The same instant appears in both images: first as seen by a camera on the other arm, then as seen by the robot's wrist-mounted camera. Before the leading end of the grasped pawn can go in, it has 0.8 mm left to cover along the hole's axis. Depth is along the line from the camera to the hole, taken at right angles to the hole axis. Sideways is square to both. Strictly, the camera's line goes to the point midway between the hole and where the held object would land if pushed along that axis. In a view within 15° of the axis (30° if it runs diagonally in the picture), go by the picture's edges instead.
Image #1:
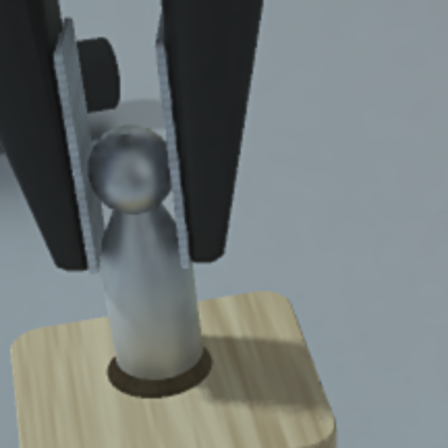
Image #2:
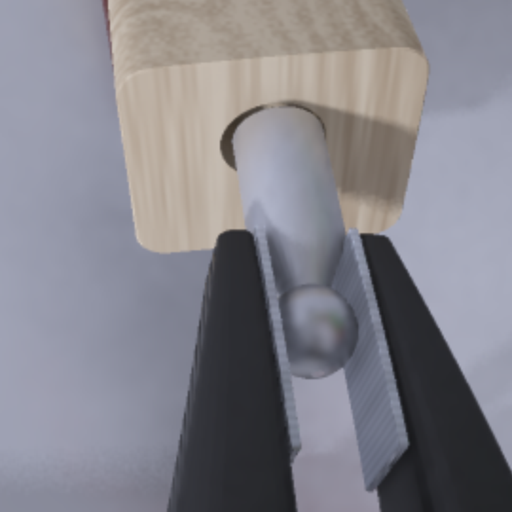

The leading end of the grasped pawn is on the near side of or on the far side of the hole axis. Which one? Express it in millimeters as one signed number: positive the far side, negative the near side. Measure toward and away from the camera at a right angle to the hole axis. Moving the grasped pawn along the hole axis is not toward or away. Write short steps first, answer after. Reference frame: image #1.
Image #1: leading end at [159, 353], hole at [159, 366]
Image #2: leading end at [277, 135], hole at [273, 141]
Let g be the gap along the axis, d the offset away from image #1's camera, and s the offset to the right in image #1
s ≈ 0.3 mm
In image #1 it looks 2.0 mm out along the axis: 0.82 g + 0.57 d = 2.0
In image #2 it looks -0.9 mm out along the axis: 0.74 g - 0.66 d + 0.15 s = -0.9
Solving: g = 0.8 mm, d = 2.3 mm
=> 2.3
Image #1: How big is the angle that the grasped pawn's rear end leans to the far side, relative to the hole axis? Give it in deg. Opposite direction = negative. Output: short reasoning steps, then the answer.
If it were straight, the grasped pawn would be seen about 56° from end-on
It's seen about 52° from end-on
Its rear end leans 56 - 52 = 4° to the near side, so its leading end points to the far side
=> -4
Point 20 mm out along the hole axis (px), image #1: [144, 258]
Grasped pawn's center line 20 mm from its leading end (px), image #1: [143, 249]
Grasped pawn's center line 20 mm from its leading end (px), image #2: [297, 244]
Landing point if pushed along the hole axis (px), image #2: [276, 131]
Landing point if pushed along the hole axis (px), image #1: [160, 358]
